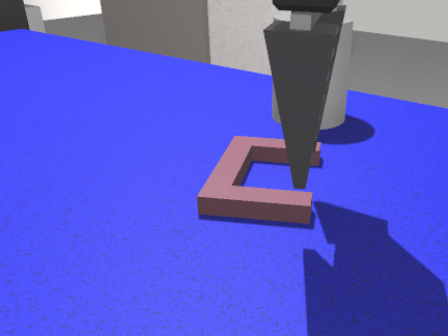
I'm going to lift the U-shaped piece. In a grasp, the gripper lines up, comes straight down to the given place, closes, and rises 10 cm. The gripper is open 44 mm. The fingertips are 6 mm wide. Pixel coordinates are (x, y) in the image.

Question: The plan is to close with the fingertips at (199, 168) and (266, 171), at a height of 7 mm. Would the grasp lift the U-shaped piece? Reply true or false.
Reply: true
